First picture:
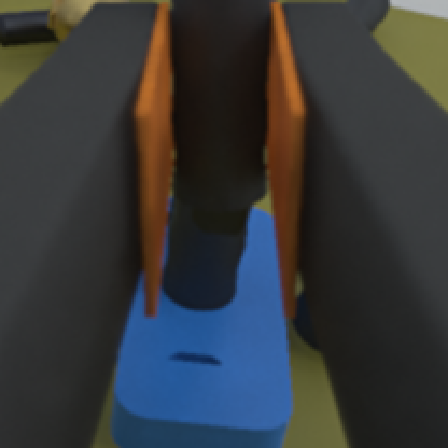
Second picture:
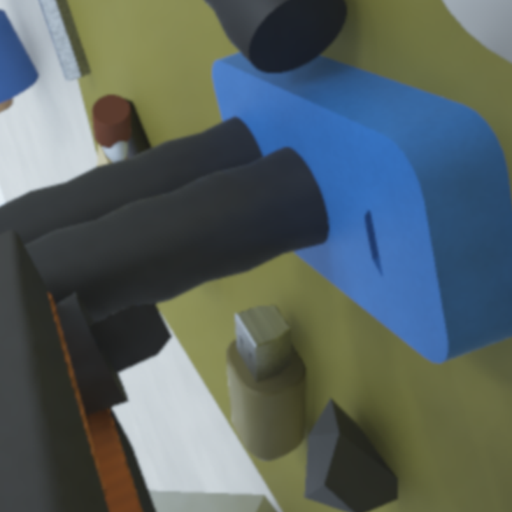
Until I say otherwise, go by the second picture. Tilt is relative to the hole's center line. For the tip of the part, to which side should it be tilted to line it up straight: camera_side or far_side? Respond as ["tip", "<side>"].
["tip", "far_side"]
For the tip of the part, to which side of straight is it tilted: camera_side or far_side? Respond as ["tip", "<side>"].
["tip", "camera_side"]
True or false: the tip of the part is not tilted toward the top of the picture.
False
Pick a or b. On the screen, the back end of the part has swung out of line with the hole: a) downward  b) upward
a
